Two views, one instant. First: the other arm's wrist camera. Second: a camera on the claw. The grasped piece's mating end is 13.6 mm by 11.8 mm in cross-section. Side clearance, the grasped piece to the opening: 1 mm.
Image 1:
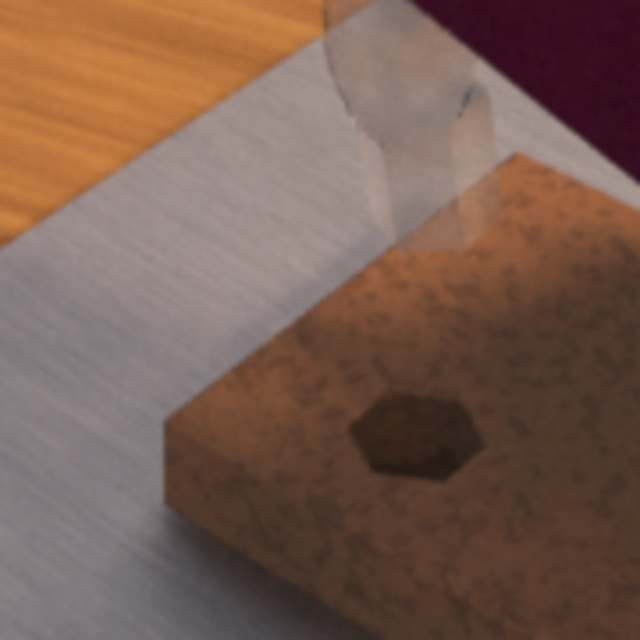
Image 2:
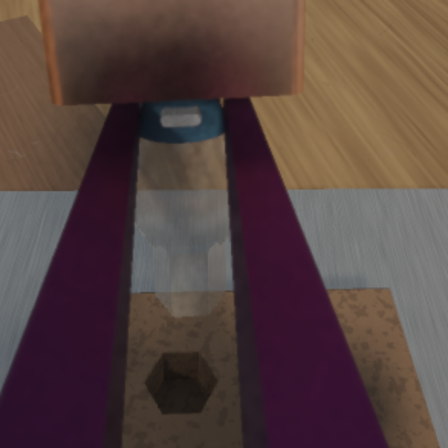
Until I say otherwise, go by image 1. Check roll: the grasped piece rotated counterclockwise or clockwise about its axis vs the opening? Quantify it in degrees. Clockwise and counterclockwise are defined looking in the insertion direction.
0 degrees
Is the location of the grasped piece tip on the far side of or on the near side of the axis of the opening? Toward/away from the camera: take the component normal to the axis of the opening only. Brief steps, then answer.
Image 1: tip at (439, 221), opening at (416, 433)
Image 2: tip at (191, 295), opening at (181, 380)
Let g be the gap along the axis, d the offset away from image 1's camera, and s the offset to the right in image 1
s ≈ 0.1 mm
In image 1 it looks 21.8 mm out along the axis: 0.74 g + 0.67 d = 21.8
In image 2 it looks 1.6 mm across the axis (right is positive): 0.82 d + 0.57 s = 1.6
Solving: g = 27.8 mm, d = 1.9 mm
So: Far side
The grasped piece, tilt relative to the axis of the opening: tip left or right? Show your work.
Tip at (439, 221)
20 mm back along its center line: (412, 44)
If it were straight, that would be at (456, 52)
The difference has a component of 45.2 px left
At about 10.39 px/mm, that's 45.2 / 10.39 = 4.4 mm
Its top leans asin(4.4 / 20) = 13° that way, so its tip points right
So: Right
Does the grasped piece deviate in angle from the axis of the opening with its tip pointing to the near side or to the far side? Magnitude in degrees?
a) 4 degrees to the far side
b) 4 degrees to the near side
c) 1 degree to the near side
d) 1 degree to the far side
b
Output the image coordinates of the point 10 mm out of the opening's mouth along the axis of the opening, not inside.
(423, 365)
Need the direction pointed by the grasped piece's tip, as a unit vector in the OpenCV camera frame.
[0.20, 0.73, 0.66]
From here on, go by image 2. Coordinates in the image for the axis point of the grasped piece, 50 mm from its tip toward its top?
(178, 49)
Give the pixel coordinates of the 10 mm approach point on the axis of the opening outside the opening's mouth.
(181, 353)
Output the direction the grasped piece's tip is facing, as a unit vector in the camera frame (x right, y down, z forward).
[0.02, 0.93, 0.37]
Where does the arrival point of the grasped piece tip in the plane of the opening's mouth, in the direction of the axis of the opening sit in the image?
(188, 376)
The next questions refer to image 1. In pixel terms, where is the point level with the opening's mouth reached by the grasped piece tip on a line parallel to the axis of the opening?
(418, 423)
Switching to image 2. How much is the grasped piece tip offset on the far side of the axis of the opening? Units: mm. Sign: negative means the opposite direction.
1.0
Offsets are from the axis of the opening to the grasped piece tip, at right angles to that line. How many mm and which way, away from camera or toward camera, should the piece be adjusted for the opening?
1.0 mm toward the camera.
